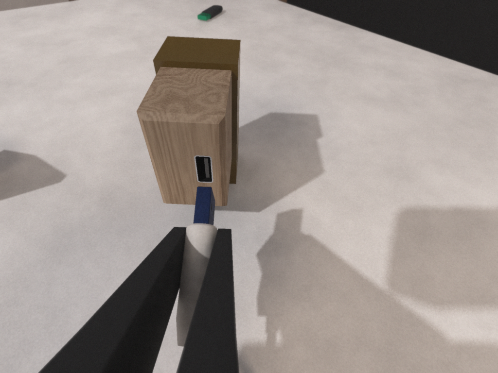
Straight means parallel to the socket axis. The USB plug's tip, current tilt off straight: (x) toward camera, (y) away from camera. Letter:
x
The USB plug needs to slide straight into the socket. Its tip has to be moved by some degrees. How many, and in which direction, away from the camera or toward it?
17 degrees, away from the camera.
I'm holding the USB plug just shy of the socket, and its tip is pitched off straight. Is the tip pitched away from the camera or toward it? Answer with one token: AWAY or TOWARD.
TOWARD
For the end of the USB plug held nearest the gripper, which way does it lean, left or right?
right
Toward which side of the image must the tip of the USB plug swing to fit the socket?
Right
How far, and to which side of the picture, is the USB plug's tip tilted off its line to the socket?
4° to the left
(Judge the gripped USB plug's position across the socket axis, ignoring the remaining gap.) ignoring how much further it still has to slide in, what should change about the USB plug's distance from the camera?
make it farther
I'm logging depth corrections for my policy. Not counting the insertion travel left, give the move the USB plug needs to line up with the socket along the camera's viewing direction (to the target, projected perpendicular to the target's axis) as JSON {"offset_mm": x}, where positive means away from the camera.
{"offset_mm": 2.6}
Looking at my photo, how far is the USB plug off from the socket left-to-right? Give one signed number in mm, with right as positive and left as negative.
+2.3 mm
